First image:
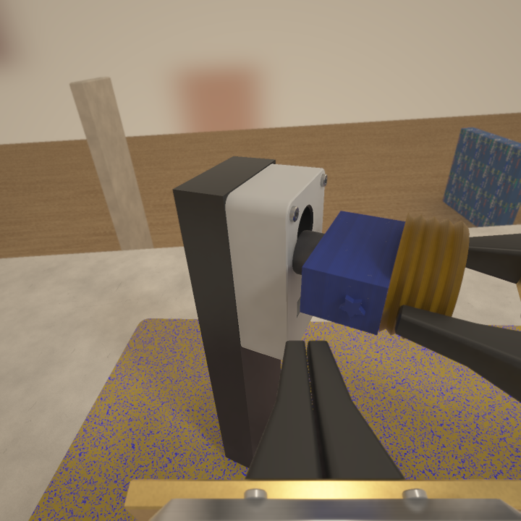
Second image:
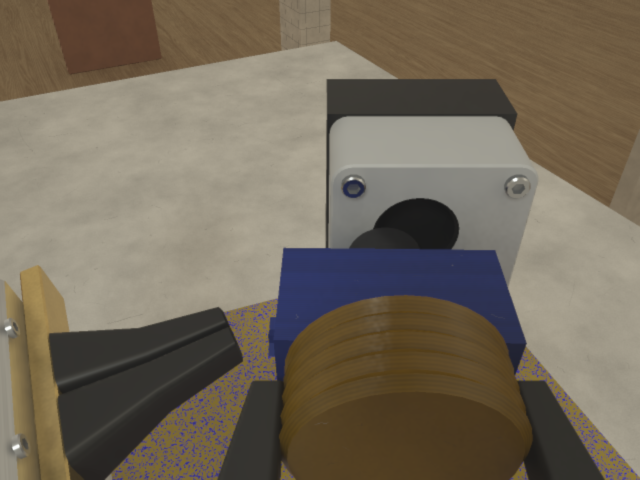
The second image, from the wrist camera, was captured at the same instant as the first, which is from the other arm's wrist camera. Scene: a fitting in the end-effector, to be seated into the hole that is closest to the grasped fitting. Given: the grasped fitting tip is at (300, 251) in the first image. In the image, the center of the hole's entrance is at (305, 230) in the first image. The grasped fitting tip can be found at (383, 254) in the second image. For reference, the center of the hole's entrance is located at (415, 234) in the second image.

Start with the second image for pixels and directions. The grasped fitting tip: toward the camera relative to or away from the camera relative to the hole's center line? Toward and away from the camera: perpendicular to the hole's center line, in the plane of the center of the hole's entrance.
Away
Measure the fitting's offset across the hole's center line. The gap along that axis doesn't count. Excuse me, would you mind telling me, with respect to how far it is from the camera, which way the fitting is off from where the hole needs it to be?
Too far from the camera
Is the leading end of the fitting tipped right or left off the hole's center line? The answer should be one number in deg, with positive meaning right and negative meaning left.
1
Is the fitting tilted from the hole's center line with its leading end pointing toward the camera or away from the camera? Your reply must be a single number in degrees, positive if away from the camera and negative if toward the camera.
-1
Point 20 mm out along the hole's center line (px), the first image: (350, 237)
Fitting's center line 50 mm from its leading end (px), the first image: (422, 279)
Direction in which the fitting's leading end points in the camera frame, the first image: [-0.90, -0.22, 0.38]
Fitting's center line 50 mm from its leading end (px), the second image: (399, 417)
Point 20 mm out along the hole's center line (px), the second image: (426, 285)
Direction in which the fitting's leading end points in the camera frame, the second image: [0.02, -0.65, 0.76]
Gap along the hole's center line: 0 mm
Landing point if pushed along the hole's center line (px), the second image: (383, 253)
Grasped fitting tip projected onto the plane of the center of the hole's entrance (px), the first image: (299, 251)
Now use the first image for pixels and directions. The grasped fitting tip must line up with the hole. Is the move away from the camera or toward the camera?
Away
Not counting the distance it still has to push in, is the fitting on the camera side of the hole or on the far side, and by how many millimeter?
On the camera side, 4 mm.
